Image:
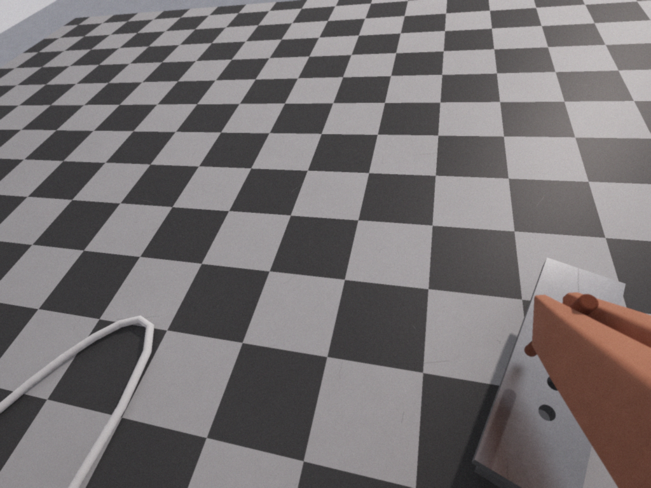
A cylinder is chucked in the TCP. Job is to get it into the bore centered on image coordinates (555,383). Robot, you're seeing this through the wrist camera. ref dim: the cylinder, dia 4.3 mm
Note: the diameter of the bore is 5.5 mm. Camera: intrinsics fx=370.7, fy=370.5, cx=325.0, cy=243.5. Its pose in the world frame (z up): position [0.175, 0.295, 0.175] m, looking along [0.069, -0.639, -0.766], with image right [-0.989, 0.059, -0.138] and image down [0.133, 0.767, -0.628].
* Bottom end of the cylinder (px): (530, 351)
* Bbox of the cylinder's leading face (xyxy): [523, 345, 536, 357]
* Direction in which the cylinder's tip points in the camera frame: [0.18, 0.49, 0.85]
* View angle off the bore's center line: 28.3°
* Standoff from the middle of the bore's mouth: 8.6 mm
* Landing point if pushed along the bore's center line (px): (524, 360)
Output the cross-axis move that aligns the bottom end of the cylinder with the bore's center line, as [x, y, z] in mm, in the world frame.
[-7.5, 9.7, 0.0]
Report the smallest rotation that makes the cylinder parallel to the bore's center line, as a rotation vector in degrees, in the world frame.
[9, -3, 0]
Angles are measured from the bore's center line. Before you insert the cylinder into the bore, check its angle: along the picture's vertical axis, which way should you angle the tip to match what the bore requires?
Down
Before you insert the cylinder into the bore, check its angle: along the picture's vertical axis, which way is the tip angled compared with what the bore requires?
Up
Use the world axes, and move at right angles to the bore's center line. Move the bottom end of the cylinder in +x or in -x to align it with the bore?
-x
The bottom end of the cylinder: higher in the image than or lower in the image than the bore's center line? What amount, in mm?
Higher, 9.3 mm
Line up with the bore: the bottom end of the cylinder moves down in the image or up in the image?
Down
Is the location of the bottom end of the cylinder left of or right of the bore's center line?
Left
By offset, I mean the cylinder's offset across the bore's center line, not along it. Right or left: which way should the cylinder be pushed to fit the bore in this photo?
It should be pushed to the right.
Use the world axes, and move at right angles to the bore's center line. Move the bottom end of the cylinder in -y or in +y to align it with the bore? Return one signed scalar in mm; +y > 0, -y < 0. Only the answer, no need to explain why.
9.7
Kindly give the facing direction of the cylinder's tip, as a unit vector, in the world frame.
[-0.06, -0.16, -0.99]
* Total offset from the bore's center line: 12.3 mm
